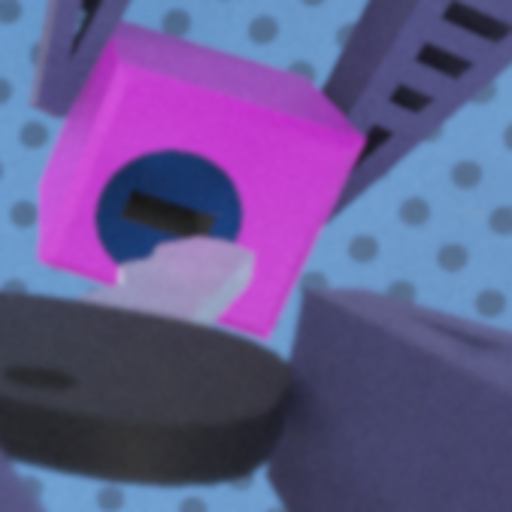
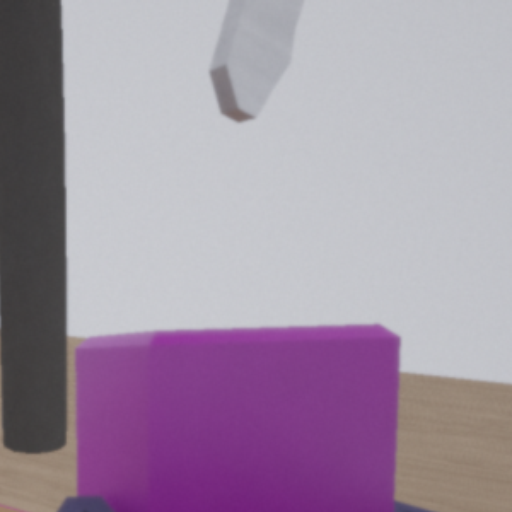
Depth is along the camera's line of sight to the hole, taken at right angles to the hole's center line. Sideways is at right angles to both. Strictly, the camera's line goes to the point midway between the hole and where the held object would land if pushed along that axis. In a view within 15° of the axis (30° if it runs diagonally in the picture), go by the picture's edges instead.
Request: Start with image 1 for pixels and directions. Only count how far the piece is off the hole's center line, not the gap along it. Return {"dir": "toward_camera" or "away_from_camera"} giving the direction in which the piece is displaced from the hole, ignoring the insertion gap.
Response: {"dir": "toward_camera"}

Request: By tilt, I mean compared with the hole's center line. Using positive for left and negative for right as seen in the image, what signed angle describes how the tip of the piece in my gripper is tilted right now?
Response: -13.8°

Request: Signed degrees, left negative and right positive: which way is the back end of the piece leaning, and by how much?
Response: -13.8°

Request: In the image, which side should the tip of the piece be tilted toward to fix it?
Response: Left

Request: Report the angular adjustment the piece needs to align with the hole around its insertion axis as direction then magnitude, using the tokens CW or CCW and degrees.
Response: CW 14.6

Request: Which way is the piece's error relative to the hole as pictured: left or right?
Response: Right

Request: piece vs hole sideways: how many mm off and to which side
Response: 2.5 mm, right

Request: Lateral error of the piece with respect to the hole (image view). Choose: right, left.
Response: Right

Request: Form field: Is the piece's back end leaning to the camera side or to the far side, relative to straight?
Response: The back end leans 10.8° to the camera side.
